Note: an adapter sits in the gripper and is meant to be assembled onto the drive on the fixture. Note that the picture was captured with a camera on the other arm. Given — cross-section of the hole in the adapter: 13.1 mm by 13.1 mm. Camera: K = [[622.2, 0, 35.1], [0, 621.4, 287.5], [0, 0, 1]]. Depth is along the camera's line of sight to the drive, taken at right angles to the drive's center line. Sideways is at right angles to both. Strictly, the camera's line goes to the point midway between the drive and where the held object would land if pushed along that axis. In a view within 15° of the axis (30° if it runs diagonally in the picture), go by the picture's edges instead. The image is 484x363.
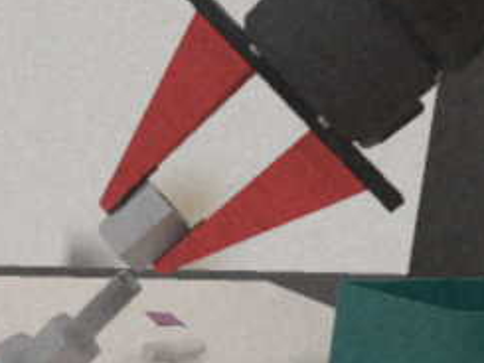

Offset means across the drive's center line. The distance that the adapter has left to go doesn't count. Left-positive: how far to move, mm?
-13.9 mm
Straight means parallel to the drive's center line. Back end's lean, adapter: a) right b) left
a
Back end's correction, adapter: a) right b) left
b
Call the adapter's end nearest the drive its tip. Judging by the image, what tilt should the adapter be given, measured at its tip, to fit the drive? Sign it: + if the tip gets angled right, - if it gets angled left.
5°
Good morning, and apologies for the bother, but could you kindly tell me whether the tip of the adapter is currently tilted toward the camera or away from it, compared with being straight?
Toward
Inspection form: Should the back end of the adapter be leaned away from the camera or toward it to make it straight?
The back end should be leaned 6° toward the camera.
